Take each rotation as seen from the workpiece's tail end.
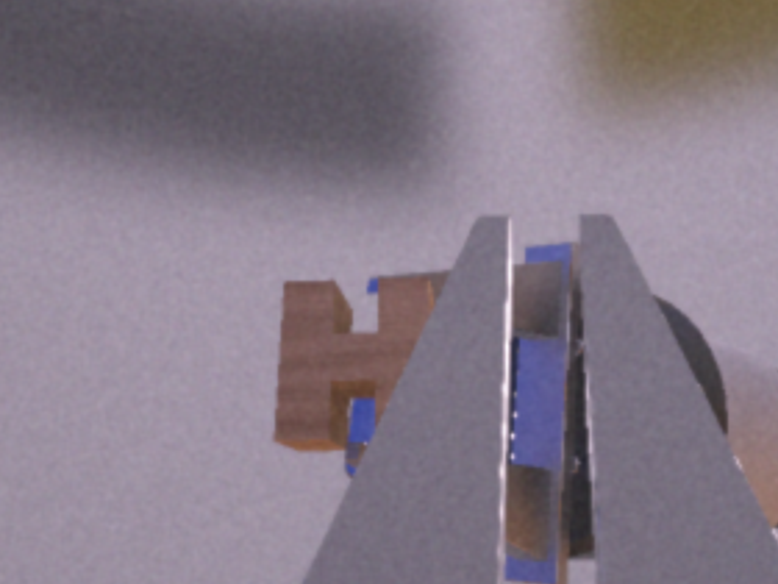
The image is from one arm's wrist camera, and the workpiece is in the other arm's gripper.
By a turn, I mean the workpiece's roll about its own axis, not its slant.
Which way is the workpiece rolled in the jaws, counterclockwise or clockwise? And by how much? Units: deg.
clockwise, 6°

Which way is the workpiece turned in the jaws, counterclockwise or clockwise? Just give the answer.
clockwise
